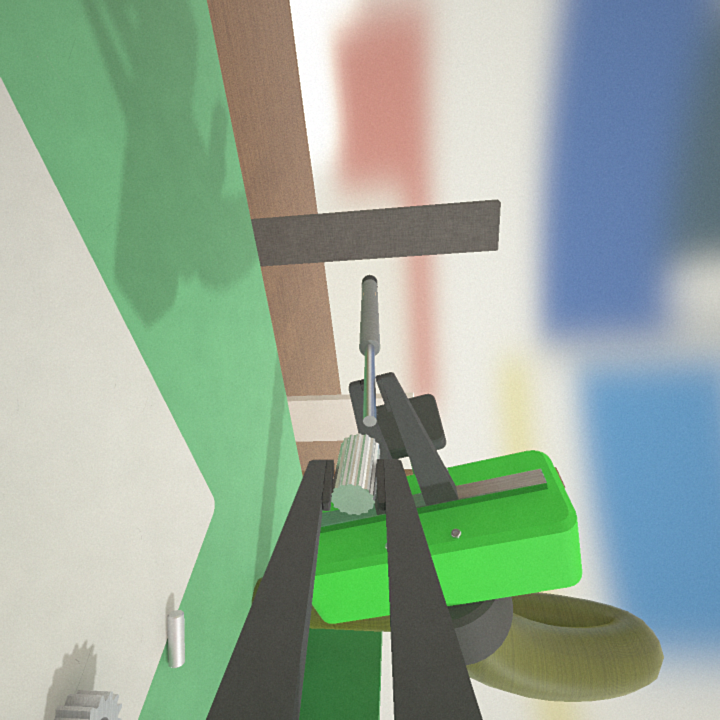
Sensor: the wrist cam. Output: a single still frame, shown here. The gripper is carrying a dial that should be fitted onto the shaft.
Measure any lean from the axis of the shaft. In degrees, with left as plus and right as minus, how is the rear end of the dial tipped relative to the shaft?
+5°
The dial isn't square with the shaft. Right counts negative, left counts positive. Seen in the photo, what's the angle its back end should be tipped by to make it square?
-5°
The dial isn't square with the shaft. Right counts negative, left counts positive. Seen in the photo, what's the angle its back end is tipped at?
5°
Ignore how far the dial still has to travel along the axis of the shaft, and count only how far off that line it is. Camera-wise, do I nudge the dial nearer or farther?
nearer
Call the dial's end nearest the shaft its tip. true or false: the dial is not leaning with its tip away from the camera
true
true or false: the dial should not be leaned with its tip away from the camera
false
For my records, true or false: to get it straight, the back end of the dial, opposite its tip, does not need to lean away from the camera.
True
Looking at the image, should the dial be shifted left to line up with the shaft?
No
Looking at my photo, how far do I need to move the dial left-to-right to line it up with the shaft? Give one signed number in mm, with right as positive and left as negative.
+3 mm
